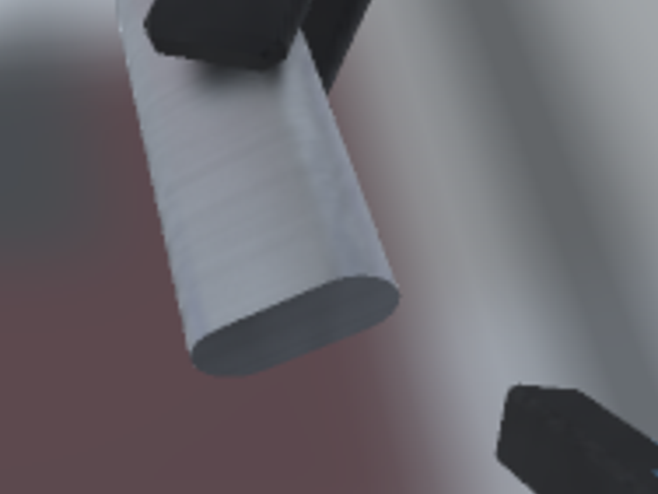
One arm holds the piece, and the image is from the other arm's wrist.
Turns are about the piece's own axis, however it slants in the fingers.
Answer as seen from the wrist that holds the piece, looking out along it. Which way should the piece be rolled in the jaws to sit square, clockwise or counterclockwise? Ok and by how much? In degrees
21.4 deg counterclockwise
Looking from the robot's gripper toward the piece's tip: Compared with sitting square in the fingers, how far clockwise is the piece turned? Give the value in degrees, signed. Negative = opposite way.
21.4
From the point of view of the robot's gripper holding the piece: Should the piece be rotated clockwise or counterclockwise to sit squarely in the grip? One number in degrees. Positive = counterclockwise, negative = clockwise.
21.4
